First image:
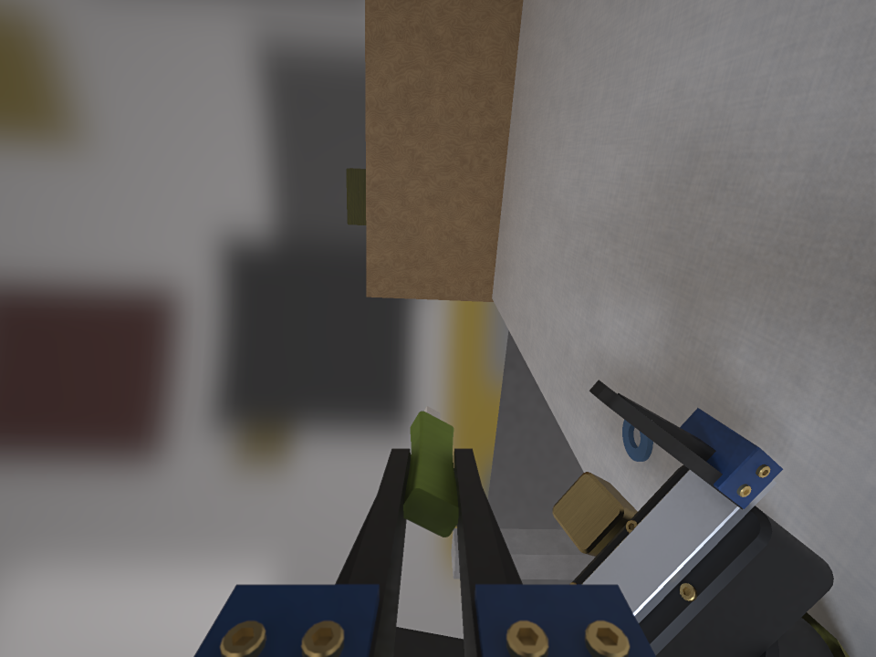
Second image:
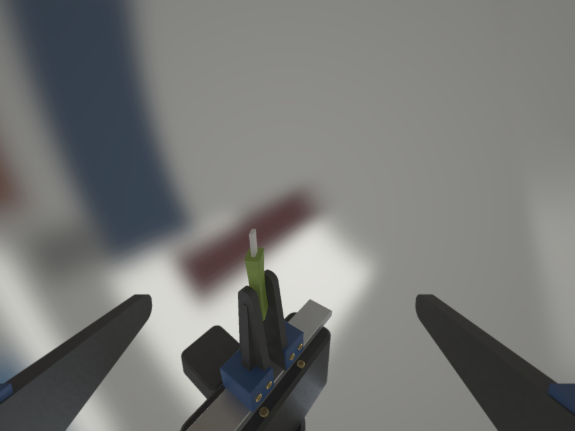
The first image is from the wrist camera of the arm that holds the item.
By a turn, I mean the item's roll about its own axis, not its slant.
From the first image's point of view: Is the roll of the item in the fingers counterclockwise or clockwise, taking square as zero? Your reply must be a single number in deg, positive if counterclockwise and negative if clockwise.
-30
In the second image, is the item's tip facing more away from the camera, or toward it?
toward
